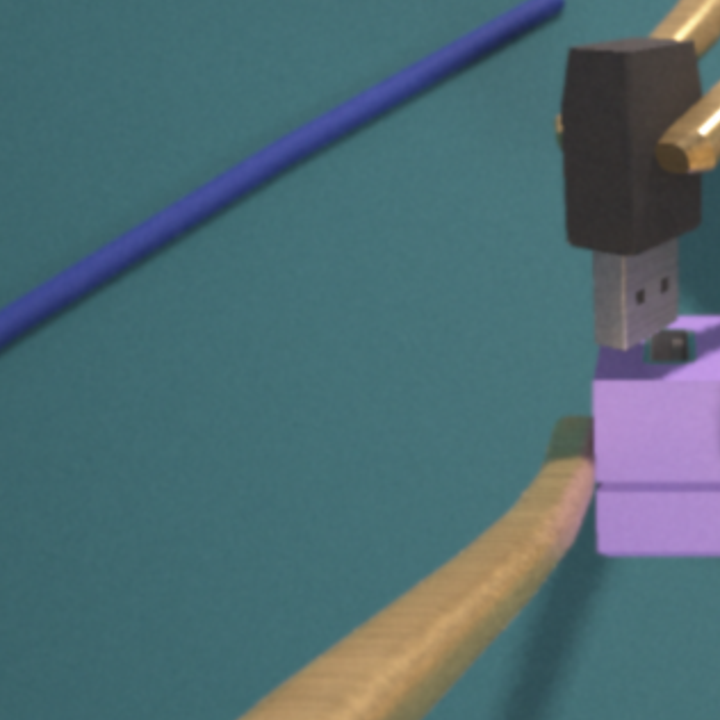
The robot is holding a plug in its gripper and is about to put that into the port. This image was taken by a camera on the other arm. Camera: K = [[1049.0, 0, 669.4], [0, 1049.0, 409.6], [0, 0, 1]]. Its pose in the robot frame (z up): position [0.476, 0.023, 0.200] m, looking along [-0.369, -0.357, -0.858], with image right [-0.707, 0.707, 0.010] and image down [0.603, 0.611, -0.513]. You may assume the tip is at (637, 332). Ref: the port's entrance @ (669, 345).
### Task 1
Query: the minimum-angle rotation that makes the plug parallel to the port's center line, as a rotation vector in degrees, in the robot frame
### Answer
[2, -2, 0]

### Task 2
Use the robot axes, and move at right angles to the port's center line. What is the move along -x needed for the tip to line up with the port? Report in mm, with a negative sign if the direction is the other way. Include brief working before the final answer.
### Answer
Move right ≈ 4.0 mm, along [-0.72, 0.70, 0.00]
Move farther from the camera ≈ 4.6 mm, along [-0.56, -0.57, -0.60]
x: 4.0 × -0.72 + 4.6 × -0.56 = -5.5 mm
=> +5.5

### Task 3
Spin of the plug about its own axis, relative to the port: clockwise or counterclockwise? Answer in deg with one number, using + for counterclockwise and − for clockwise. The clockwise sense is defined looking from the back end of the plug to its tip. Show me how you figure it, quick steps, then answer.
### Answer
Across its tip, its midline runs from (622, 329) to (653, 336)
Matched to the port, that would run from (619, 332) to (655, 332)
So it's rolled about 31° clockwise
=> -31

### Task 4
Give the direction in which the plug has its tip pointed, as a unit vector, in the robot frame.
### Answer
[0.39, 0.41, -0.82]

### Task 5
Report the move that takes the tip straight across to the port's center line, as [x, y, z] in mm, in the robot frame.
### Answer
[-5.4, 0.2, -2.7]

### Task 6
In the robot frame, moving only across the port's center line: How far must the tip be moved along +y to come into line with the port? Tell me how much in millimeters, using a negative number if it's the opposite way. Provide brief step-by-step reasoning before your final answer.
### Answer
Move right ≈ 4.0 mm, along [-0.72, 0.70, 0.00]
Move farther from the camera ≈ 4.6 mm, along [-0.56, -0.57, -0.60]
y: 4.0 × 0.7 + 4.6 × -0.57 = 0.2 mm
=> +0.2

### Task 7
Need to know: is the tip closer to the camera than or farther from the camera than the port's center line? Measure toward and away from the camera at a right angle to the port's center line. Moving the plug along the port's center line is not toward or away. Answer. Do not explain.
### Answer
Closer

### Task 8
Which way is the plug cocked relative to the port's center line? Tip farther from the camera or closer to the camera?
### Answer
Farther

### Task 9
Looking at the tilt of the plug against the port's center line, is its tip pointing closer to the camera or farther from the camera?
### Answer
Farther

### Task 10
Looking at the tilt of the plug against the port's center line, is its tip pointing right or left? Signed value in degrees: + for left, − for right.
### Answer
0

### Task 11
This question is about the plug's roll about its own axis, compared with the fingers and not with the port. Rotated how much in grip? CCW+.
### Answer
+7°

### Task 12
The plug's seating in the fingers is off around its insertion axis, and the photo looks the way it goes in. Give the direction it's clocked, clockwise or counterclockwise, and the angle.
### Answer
counterclockwise, 7°

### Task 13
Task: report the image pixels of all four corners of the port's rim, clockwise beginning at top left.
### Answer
(651, 331), (687, 331), (689, 362), (650, 362)

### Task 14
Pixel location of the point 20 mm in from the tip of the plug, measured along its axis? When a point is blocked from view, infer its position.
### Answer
(635, 167)

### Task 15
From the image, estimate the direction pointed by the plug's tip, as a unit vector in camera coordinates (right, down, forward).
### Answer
[0.00, 0.91, 0.42]

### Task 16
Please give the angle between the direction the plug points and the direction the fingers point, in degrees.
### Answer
67

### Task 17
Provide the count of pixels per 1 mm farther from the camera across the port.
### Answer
2.5

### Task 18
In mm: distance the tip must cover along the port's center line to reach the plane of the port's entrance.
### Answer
3.2 mm

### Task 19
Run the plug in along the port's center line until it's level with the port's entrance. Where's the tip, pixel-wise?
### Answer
(637, 357)
